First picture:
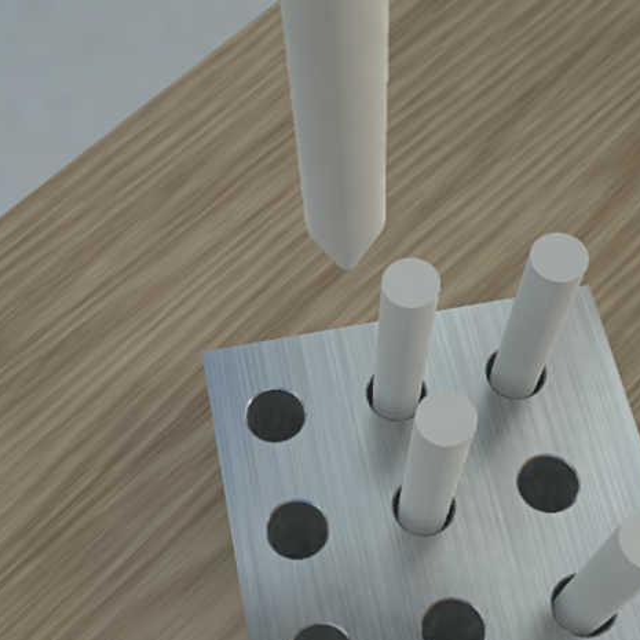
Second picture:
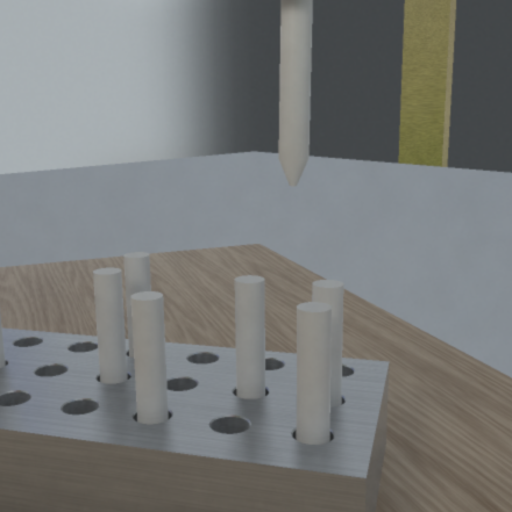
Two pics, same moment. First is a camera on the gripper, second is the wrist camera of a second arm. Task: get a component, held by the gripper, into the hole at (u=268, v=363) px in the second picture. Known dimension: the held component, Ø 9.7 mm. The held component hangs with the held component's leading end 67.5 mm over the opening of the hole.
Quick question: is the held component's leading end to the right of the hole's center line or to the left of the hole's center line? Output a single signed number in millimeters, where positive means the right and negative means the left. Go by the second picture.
8.7

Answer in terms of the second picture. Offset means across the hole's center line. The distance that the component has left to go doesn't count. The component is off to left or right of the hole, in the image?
Right

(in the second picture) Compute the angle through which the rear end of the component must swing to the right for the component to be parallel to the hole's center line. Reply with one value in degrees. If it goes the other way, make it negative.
-1

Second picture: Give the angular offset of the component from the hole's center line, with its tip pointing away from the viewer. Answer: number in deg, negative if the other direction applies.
-2

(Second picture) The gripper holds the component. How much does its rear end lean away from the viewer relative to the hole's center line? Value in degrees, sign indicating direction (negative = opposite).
2

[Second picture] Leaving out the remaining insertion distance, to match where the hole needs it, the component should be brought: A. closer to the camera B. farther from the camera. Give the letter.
B

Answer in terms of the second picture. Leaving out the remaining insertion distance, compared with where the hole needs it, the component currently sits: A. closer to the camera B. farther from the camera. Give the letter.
A
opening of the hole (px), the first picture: [297, 529]
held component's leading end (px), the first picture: [347, 261]
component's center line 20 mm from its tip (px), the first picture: [341, 151]
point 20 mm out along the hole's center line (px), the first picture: [292, 491]
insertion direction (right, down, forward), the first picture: [0.02, 0.33, 0.94]
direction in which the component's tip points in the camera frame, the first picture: [0.06, 0.33, 0.94]
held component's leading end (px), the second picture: [293, 185]
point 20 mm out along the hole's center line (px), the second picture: [267, 312]
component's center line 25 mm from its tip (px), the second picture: [294, 107]
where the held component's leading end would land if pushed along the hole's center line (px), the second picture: [292, 378]
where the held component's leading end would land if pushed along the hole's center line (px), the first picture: [343, 465]

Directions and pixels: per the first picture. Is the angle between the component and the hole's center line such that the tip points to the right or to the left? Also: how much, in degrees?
2° right
